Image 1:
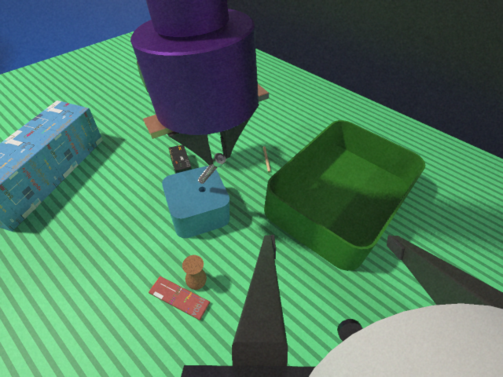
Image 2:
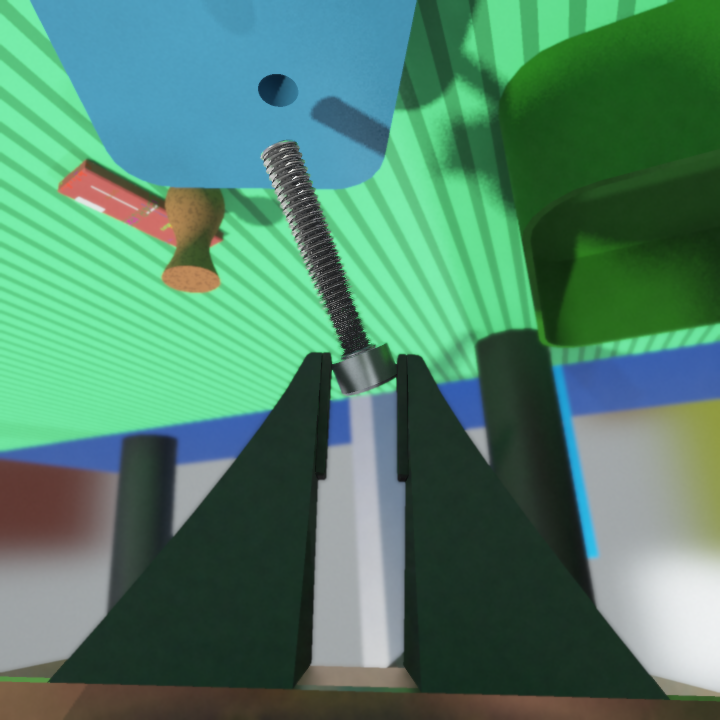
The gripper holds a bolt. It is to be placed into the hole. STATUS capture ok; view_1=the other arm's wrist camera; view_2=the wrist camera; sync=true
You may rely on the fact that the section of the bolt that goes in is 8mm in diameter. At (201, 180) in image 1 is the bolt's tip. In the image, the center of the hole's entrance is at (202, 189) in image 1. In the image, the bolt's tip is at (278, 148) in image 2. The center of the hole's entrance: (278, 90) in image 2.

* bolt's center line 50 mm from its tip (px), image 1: (220, 157)
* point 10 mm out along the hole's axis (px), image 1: (201, 183)
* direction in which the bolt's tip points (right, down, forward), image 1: [-0.50, 0.41, 0.76]
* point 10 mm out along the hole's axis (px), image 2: (278, 129)
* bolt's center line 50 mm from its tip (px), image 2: (371, 385)
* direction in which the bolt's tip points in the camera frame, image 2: [-0.36, -0.93, -0.07]
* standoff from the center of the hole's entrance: 14.7 mm
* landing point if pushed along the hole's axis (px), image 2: (278, 91)
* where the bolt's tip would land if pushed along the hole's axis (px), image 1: (202, 189)
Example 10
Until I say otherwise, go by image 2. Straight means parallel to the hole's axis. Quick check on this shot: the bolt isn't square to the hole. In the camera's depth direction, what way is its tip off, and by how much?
Toward the camera, 21°
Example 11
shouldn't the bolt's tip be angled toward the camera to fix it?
no
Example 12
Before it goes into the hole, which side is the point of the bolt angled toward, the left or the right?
It's angled toward the left.
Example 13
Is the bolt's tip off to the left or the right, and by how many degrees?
The left, 21°
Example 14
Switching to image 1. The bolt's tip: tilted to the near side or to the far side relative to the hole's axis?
far side
